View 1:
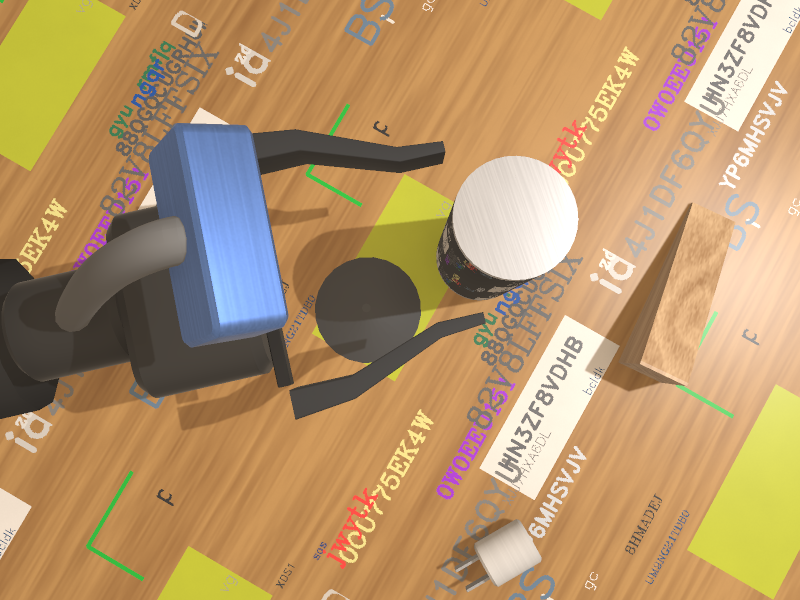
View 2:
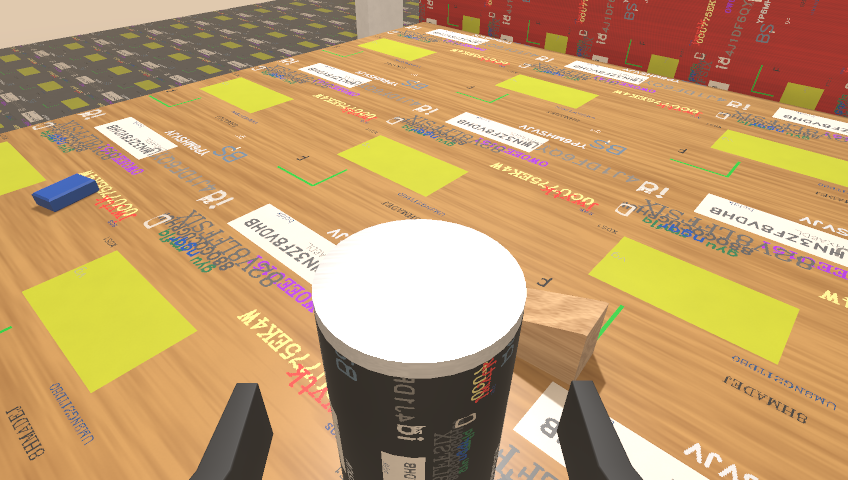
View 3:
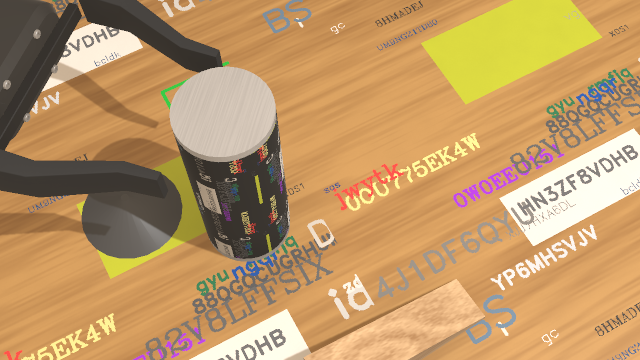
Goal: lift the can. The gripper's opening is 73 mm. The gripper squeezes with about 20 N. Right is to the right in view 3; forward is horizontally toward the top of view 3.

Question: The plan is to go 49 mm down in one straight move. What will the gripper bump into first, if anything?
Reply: Nothing
